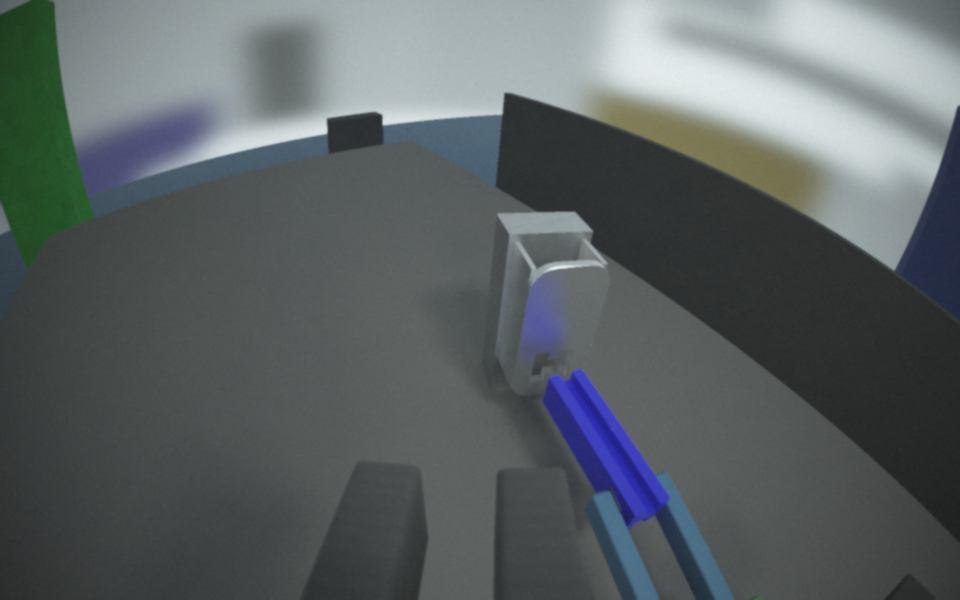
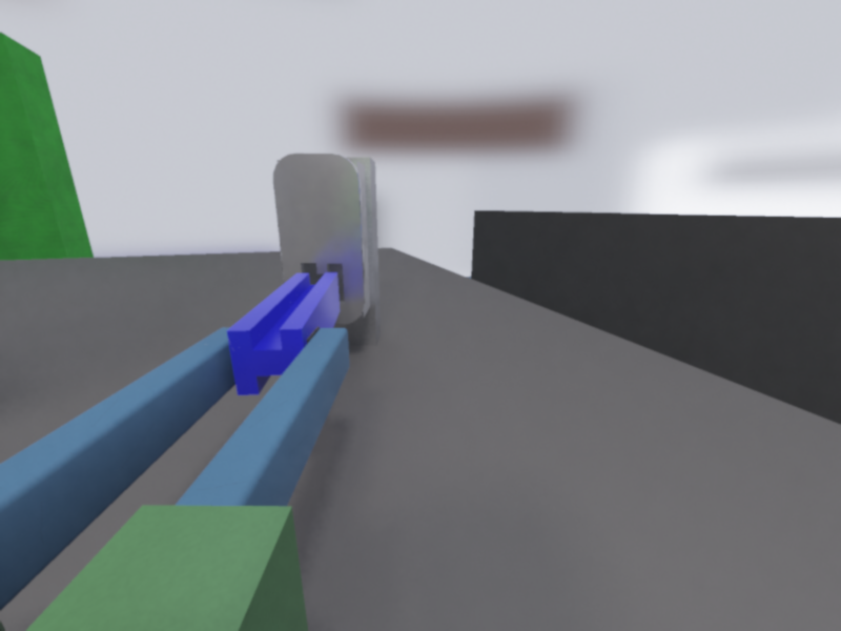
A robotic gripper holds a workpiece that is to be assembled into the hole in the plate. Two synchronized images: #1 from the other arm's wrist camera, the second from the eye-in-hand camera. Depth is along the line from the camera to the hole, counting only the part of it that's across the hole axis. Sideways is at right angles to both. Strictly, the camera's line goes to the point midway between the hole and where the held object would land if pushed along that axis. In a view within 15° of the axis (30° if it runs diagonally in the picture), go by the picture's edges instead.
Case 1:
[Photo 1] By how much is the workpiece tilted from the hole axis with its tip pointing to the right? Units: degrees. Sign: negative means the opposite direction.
-5
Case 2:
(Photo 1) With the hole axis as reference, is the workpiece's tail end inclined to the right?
yes
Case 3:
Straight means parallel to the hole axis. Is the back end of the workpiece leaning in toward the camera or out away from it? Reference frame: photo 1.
away
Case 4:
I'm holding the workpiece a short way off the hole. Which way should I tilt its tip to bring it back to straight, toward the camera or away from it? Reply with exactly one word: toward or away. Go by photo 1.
away
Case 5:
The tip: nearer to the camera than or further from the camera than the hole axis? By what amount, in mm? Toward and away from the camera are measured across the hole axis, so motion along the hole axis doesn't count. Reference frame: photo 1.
2.7 mm further
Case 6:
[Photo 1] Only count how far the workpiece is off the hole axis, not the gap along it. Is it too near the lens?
No
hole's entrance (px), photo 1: [551, 365]
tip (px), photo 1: [561, 385]
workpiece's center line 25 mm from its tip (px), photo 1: [579, 413]
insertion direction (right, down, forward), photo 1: [-0.24, -0.59, 0.77]
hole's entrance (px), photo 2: [323, 283]
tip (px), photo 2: [318, 292]
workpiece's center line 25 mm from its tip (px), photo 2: [311, 303]
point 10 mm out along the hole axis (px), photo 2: [318, 286]
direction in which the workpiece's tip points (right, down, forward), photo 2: [-0.11, -0.30, 0.95]
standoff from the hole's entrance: 16.9 mm
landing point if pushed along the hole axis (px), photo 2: [325, 286]
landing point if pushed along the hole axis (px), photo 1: [552, 367]
